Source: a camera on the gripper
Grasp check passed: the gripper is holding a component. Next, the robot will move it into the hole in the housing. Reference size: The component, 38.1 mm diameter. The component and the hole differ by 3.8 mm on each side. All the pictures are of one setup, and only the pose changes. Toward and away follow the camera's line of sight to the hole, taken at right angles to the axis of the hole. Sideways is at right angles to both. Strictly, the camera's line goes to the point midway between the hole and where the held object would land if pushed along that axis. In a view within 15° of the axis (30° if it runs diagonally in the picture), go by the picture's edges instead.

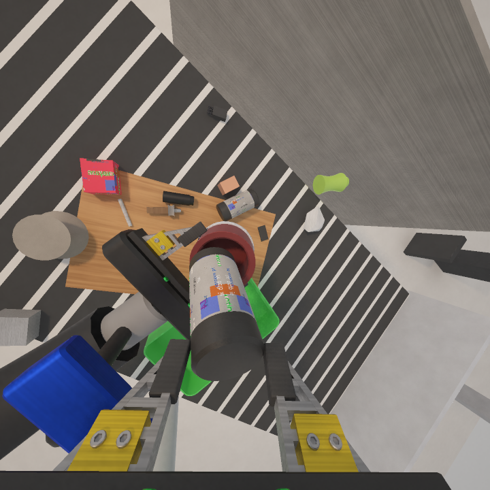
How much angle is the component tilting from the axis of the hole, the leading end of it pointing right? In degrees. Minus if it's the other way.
-16
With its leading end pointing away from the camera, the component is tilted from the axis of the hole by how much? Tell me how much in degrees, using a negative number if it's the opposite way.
-11
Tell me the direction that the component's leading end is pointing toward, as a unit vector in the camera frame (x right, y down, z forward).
[-0.25, -0.53, 0.81]

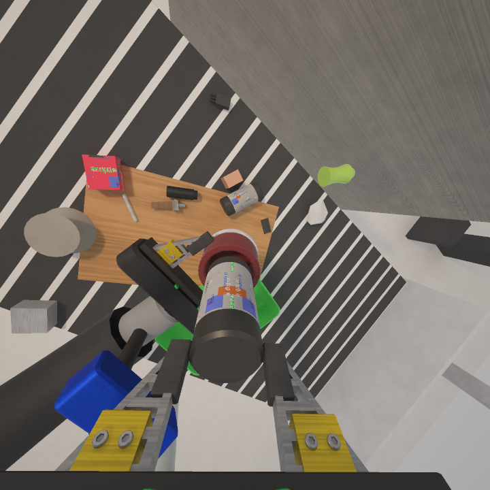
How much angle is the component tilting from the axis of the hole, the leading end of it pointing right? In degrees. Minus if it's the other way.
-2
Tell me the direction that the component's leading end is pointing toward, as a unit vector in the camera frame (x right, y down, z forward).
[-0.06, -0.40, 0.92]

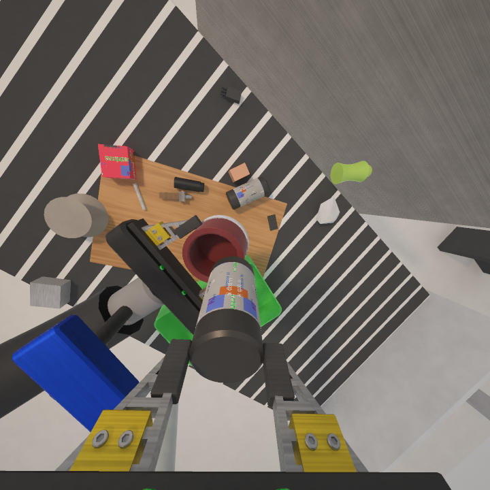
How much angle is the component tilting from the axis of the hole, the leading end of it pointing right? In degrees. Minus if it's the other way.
-6
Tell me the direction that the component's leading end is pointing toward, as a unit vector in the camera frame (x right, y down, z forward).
[-0.02, -0.40, 0.92]

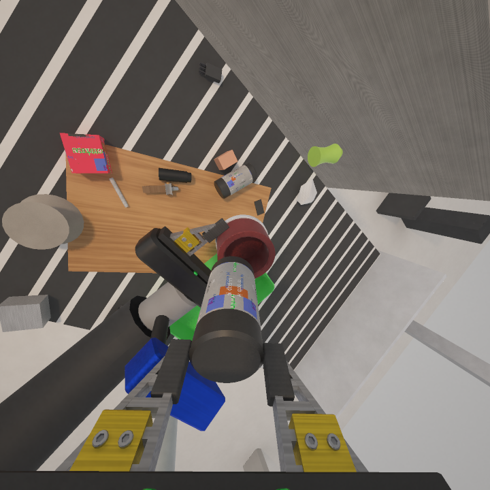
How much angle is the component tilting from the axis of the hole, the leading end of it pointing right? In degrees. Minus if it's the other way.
6
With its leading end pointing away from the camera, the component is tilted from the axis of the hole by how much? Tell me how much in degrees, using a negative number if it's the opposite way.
7
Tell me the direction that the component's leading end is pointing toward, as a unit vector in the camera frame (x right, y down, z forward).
[-0.02, -0.40, 0.92]

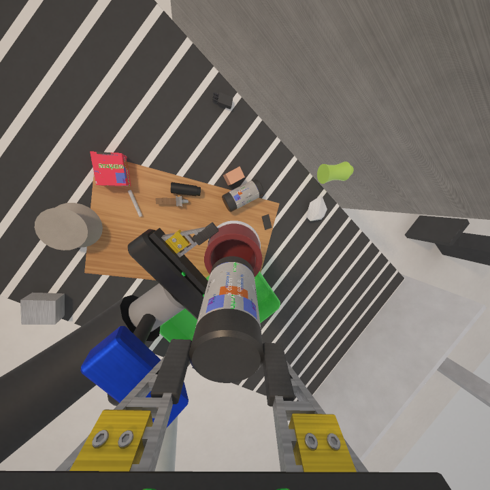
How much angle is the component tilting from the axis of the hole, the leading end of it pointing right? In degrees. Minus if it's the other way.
0
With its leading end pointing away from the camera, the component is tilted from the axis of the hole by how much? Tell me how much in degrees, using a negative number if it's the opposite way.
0
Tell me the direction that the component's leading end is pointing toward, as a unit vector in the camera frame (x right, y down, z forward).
[-0.02, -0.40, 0.92]

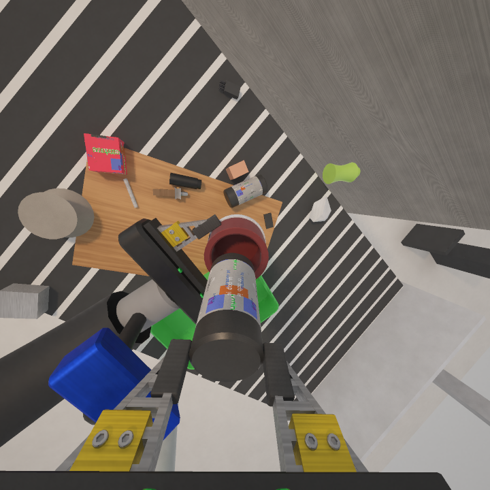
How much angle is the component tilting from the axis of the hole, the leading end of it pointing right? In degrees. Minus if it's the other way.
0
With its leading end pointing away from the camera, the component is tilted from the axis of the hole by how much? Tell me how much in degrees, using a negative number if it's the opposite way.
-3
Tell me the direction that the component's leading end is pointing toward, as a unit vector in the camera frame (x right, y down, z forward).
[-0.02, -0.44, 0.90]

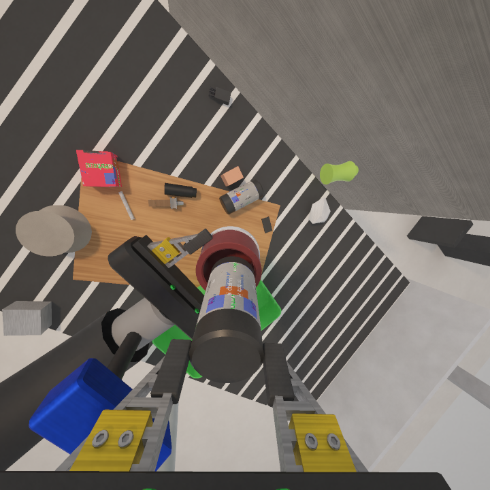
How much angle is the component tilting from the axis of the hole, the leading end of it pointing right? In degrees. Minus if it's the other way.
0
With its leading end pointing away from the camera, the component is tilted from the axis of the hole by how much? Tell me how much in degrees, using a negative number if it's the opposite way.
0
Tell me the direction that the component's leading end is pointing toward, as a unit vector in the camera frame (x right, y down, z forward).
[-0.02, -0.39, 0.92]

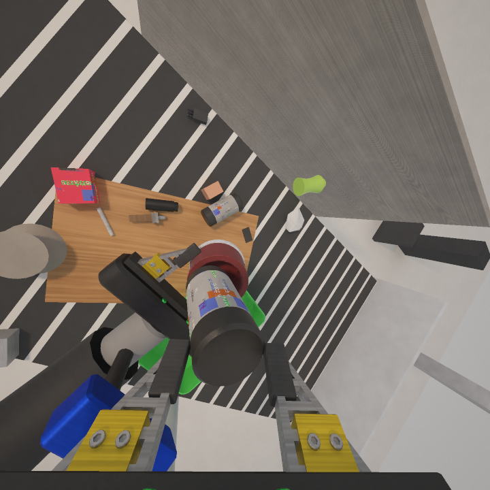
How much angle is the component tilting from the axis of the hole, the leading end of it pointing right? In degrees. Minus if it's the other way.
-10
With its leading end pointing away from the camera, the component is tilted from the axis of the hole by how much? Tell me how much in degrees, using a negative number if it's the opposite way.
5
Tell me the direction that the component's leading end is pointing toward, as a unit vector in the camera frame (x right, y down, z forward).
[-0.32, -0.27, 0.91]
